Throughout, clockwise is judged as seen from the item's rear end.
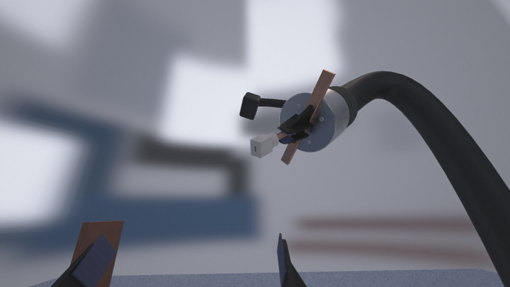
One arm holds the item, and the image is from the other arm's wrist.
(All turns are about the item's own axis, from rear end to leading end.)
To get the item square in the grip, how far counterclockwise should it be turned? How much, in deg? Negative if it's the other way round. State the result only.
21.8
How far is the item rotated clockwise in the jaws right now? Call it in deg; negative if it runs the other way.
21.8
